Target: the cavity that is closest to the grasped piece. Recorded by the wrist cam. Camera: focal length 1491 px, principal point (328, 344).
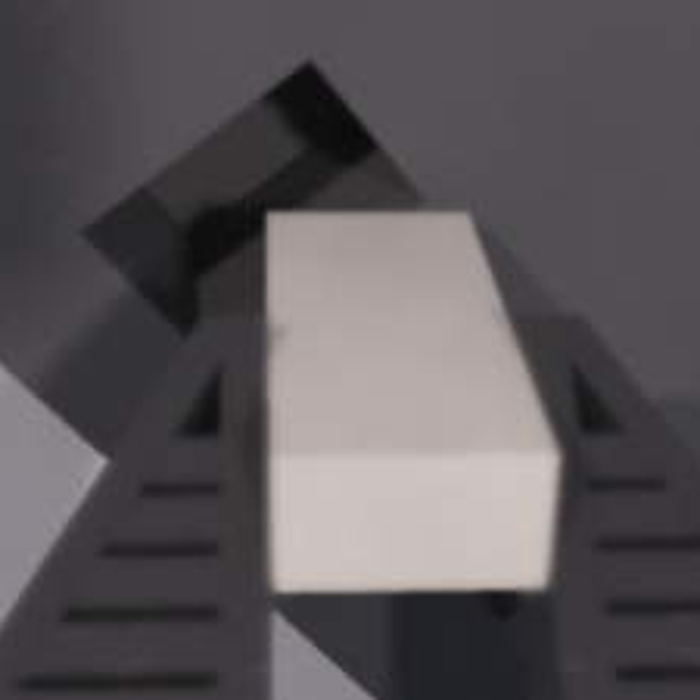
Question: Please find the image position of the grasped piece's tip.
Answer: (365, 263)
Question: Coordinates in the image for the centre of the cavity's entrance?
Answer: (254, 216)
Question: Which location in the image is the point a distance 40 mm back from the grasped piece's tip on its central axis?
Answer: (408, 503)
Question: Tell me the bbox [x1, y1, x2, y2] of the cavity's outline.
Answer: [79, 58, 426, 357]
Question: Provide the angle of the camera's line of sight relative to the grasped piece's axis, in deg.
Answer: 22 degrees
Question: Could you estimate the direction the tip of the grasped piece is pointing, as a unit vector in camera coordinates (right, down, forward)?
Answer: [-0.04, -0.42, 0.91]
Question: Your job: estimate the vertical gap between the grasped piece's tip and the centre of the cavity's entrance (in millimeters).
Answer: 3.7 mm
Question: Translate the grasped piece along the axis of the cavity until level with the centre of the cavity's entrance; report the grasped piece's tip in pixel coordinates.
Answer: (359, 242)
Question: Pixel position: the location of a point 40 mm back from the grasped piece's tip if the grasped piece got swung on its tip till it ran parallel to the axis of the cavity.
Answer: (462, 575)
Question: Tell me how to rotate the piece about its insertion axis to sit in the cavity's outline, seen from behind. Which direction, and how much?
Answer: Counterclockwise, 38 degrees
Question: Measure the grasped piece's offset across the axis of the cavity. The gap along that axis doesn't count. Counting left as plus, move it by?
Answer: 8.3 mm
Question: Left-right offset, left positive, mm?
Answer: -8.3 mm
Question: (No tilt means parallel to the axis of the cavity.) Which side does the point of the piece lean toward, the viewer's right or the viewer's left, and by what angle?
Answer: The viewer's right, 3°
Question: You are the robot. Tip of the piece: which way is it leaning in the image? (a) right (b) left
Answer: a
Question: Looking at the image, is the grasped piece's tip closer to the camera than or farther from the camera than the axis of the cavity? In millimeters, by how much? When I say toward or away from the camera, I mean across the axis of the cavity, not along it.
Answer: farther, 5.0 mm
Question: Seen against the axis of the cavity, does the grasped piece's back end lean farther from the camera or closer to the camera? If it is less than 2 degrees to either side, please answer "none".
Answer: closer
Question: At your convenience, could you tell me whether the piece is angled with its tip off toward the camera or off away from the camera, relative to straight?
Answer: Away
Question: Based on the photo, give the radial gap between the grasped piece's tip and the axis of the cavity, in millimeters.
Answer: 9.7 mm
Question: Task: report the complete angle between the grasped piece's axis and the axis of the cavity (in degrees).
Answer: 10 degrees
